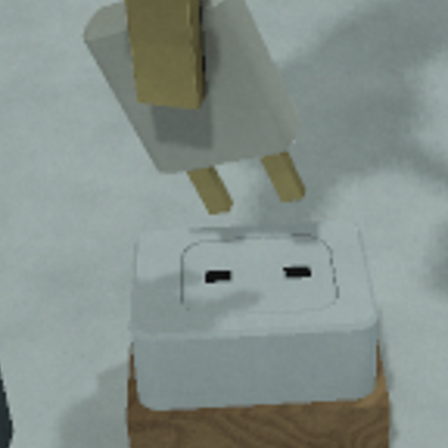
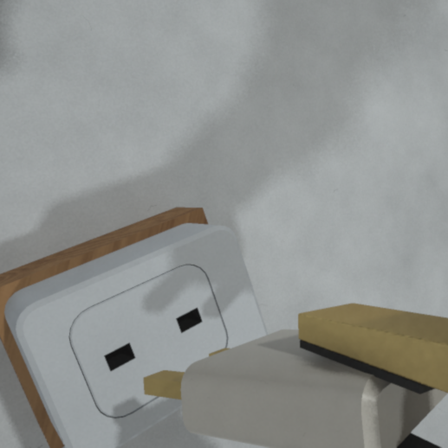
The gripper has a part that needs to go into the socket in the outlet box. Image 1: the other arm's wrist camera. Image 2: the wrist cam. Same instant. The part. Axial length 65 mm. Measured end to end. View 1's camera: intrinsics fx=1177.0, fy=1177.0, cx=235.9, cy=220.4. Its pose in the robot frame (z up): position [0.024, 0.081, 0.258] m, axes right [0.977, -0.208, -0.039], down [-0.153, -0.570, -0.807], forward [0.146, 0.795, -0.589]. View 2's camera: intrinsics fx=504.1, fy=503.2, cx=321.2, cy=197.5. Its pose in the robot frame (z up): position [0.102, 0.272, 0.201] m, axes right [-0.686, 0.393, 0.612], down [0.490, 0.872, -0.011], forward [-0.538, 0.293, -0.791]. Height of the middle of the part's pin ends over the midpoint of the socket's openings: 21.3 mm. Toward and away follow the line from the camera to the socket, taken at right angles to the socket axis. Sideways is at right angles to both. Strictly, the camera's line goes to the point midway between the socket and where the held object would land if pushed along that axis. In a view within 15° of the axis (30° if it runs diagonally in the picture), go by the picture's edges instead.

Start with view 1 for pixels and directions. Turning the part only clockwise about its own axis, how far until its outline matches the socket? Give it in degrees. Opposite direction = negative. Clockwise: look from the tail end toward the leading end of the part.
-19
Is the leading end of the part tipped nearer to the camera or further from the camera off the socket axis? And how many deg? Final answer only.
Nearer, 1°
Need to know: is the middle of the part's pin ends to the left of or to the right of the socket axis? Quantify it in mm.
Right, 0.7 mm
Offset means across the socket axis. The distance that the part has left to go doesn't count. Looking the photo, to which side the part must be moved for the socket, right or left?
Left
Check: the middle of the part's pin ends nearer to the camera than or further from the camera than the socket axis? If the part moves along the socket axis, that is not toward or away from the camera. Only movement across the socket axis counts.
Further
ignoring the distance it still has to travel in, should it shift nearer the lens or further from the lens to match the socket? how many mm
nearer the lens, 3.8 mm
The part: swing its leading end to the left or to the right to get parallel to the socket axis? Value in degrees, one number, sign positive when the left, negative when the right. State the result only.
21
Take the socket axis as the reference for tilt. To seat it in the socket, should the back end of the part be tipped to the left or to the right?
right
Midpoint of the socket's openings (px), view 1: (258, 274)
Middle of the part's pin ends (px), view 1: (258, 203)
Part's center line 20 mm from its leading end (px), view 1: (228, 146)
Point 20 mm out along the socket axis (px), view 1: (255, 216)
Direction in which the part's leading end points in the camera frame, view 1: [0.40, 0.75, 0.53]
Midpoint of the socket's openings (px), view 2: (156, 337)
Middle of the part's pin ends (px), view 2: (186, 368)
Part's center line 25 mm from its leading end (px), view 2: (261, 376)
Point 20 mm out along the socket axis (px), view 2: (182, 353)
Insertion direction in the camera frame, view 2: [-0.61, 0.01, 0.79]
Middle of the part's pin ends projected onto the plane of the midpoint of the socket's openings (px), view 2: (158, 350)
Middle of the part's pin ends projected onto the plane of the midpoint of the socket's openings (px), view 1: (260, 265)
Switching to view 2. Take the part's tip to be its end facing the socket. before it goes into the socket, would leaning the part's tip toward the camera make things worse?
yes
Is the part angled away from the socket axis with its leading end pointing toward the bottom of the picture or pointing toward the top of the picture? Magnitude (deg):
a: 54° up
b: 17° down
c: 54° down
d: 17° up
b
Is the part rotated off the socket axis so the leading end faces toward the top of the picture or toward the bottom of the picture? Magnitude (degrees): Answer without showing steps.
Down, 17°
